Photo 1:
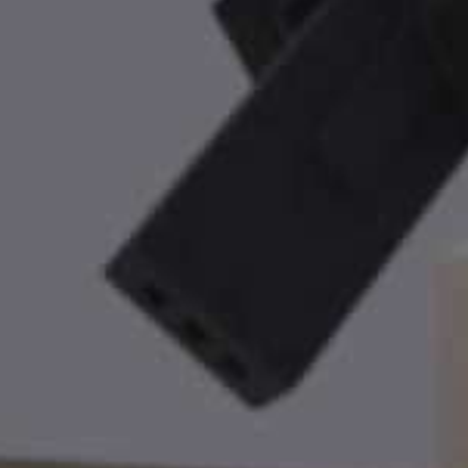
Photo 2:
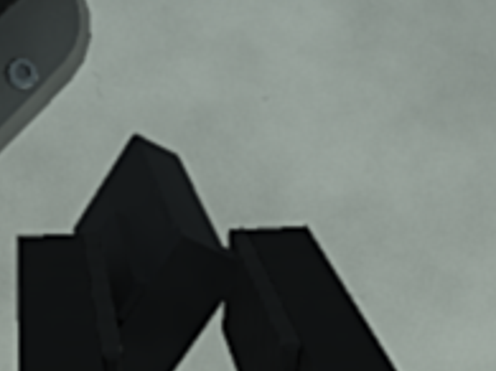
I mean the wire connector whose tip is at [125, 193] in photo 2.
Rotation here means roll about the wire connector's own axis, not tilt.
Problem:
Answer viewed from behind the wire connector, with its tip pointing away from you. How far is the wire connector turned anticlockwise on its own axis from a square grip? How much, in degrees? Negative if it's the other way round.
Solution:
-30

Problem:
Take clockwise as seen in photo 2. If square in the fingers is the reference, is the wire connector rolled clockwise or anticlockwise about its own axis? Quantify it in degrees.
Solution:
30 deg clockwise
